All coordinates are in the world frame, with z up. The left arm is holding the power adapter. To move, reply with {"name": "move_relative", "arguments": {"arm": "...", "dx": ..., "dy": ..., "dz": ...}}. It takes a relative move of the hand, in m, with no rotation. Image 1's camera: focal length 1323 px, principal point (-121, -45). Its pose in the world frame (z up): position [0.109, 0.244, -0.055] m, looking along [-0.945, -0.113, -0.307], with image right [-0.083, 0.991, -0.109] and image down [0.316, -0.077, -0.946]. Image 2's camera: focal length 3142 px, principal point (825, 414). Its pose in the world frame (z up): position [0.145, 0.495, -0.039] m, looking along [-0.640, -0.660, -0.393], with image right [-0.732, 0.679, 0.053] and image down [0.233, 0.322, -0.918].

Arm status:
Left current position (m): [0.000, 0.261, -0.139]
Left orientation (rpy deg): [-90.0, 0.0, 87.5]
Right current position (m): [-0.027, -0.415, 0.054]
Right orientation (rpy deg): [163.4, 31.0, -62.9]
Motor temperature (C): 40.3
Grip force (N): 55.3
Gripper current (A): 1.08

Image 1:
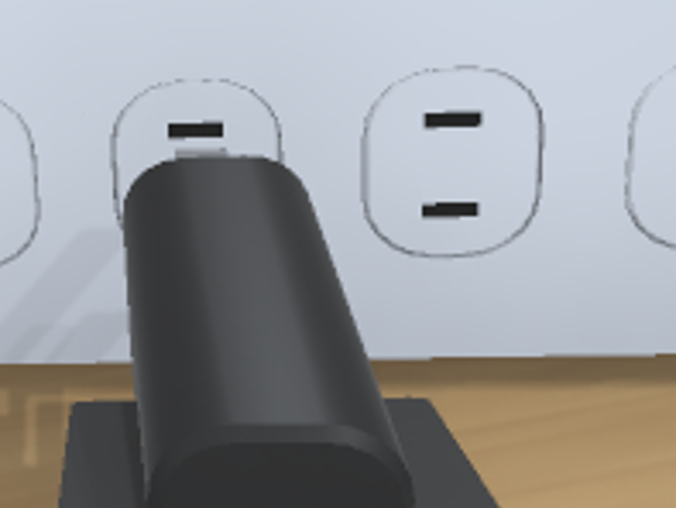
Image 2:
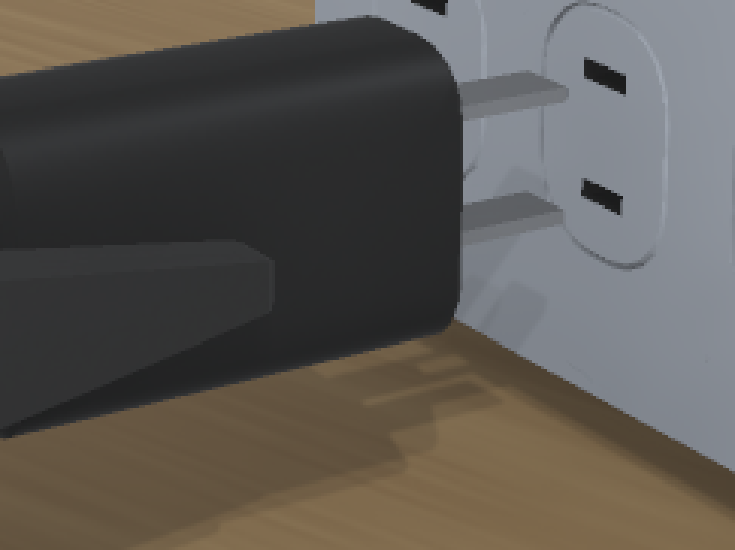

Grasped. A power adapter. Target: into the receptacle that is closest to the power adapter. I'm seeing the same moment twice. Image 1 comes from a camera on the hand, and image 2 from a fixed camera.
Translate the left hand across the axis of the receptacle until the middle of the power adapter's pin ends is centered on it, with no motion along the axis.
{"name": "move_relative", "arguments": {"arm": "left", "dx": 0.000, "dy": 0.000, "dz": 0.000}}
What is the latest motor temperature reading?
40.3 C
